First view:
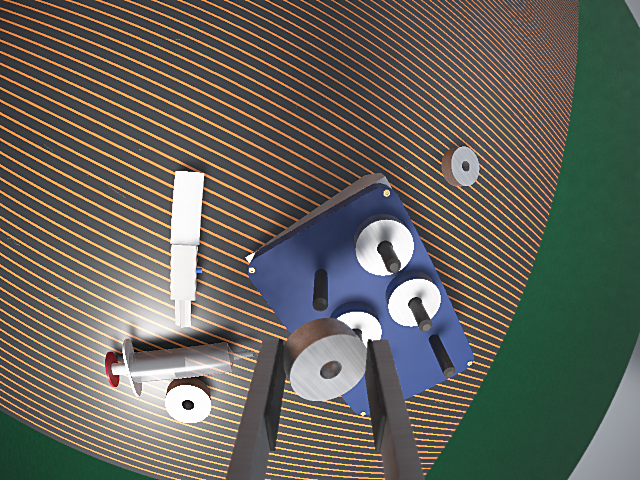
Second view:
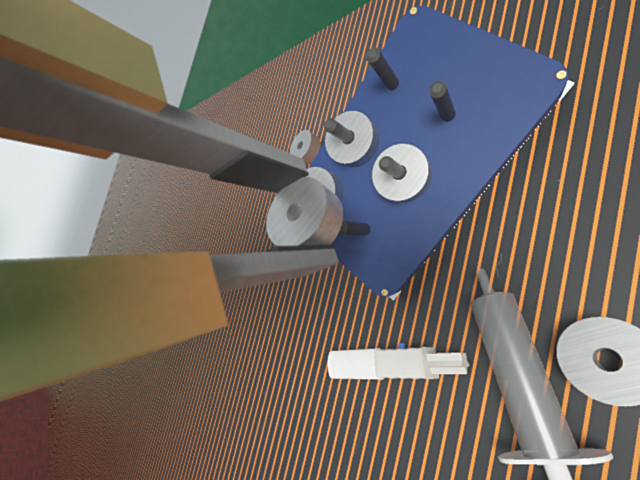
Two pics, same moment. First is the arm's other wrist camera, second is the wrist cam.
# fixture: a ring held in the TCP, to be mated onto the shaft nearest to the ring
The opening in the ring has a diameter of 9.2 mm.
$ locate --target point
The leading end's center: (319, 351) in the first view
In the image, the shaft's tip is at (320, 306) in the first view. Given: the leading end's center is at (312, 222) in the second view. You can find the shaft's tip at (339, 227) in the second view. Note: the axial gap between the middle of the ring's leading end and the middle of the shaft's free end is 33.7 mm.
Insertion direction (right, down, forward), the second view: [0.49, 0.00, 0.87]
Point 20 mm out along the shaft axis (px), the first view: (319, 328)
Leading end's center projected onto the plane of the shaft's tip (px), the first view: (320, 310)
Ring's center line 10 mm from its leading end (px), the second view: (299, 214)
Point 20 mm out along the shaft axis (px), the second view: (322, 225)
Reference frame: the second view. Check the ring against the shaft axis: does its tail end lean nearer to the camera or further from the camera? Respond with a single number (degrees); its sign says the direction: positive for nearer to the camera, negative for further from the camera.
-10.5
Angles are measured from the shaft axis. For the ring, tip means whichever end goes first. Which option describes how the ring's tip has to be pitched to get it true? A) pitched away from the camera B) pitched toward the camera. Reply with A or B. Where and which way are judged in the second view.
A
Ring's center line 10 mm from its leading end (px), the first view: (327, 365)
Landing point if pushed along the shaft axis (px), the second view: (343, 225)
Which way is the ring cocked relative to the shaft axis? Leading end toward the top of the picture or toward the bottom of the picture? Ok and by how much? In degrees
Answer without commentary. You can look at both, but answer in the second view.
Down, 18.6°
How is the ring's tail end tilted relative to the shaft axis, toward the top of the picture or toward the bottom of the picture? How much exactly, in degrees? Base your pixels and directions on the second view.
Up, 18.6°
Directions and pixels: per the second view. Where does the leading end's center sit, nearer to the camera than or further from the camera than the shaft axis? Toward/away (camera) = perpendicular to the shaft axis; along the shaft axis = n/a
Nearer
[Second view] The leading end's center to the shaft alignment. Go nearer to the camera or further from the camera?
Further
